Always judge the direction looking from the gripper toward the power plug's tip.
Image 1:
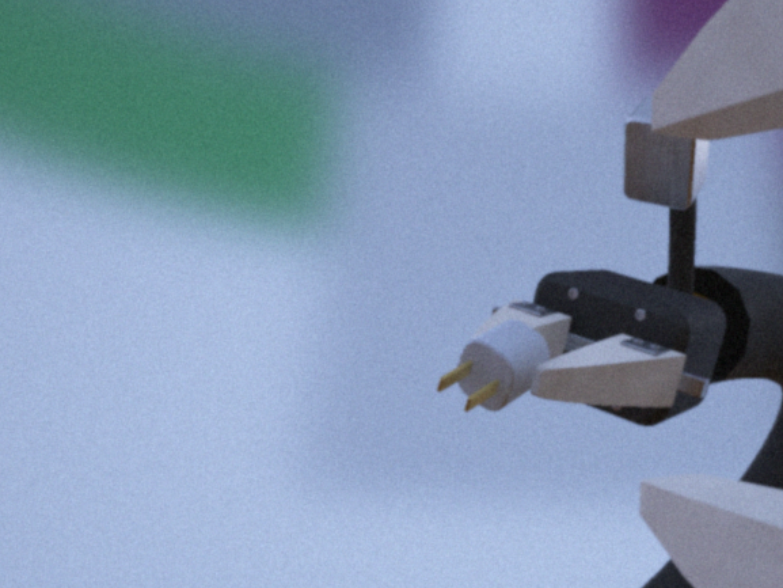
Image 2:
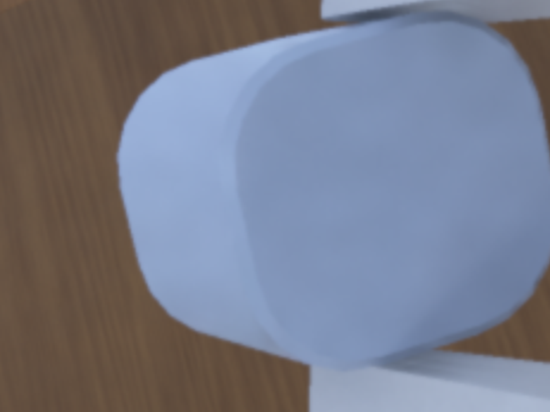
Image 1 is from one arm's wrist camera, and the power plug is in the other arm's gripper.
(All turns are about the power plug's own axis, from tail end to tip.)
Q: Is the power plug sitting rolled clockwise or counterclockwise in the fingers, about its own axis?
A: counterclockwise
